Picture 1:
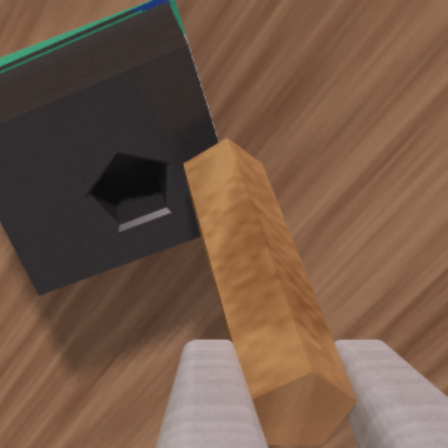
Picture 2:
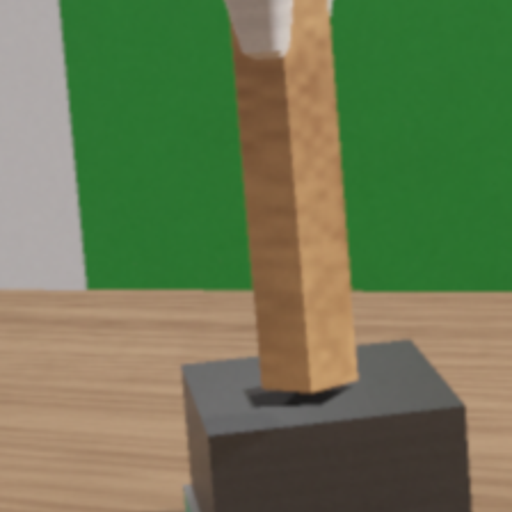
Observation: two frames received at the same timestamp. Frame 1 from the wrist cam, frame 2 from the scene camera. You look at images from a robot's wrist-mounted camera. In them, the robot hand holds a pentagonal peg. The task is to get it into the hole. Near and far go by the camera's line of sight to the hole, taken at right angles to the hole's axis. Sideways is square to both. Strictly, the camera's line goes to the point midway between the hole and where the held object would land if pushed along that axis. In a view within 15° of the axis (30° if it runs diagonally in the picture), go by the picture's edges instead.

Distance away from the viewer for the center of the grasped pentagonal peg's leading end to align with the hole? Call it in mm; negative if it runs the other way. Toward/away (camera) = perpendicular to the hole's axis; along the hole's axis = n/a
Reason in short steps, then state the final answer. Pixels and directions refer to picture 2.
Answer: Picture 2: tip at (308,381), hole at (294,393)
Picture 1: tip at (220,175), hole at (132,191)
Let g be the gap along the axis, d the offset away from picture 2's camera, and s the offset to the right in picture 2
s ≈ 2.2 mm
In picture 2 it looks 1.5 mm out along the axis: 0.96 g + 0.26 d = 1.5
In picture 1 it looks 15.0 mm across the axis (right is positive): -1.0 d + 0.02 s = 15.0
Solving: g = 5.6 mm, d = -15.0 mm
Answer: +15.0
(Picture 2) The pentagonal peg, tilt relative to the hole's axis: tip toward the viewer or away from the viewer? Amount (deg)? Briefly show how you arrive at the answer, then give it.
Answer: Tip at (308,381)
30 mm back along its center line: (291,168)
If it were straight, that would be at (292,169)
The difference has a component of 1.4 px away from the viewer
At about 1.22 px/mm, that's 1.4 / 1.22 = 1.1 mm
Its tail end leans asin(1.1 / 30) = 2° that way, so its tip points toward the viewer
Answer: Toward, 2°
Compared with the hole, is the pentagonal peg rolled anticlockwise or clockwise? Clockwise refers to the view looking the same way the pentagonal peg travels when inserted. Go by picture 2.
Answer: Clockwise
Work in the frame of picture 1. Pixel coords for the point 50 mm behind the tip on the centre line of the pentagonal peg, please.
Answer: (286,373)
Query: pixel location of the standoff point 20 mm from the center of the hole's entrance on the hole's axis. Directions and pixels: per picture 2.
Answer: (283,259)
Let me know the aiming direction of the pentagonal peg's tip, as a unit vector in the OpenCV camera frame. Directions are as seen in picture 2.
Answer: [0.07, 0.99, 0.14]
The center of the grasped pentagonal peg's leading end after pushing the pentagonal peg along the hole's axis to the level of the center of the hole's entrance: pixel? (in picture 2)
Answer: (311,420)
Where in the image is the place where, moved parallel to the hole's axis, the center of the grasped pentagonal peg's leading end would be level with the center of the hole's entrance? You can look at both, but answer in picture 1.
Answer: (214,158)
